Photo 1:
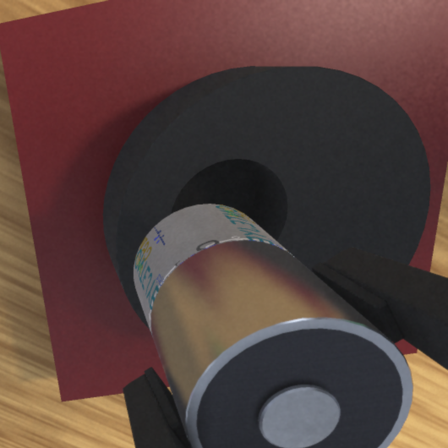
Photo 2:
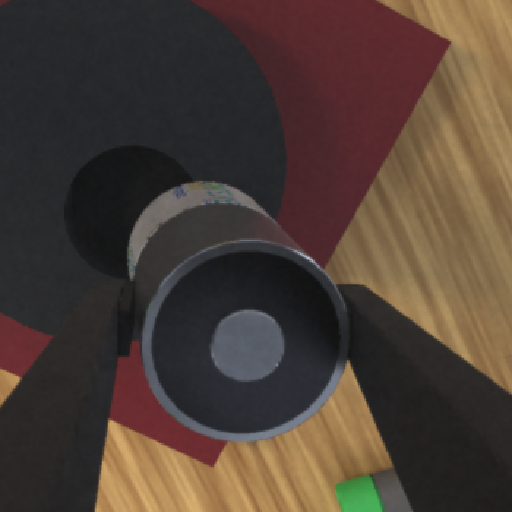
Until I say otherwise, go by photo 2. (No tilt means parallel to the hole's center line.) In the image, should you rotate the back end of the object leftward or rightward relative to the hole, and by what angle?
Leftward, 3°
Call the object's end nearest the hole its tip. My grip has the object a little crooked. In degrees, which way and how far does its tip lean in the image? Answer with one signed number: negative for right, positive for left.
3°
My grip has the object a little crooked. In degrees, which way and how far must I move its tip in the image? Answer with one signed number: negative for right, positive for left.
-3°
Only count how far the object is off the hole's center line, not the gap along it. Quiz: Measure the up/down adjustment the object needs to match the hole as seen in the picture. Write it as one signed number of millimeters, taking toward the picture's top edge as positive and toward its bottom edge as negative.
+4.5 mm
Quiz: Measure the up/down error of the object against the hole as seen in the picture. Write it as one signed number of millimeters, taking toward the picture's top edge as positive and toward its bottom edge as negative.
-4.5 mm
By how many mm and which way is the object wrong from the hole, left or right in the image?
15.5 mm right
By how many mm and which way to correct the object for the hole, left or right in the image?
15.5 mm left
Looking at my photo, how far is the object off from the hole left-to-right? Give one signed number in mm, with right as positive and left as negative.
+15.5 mm
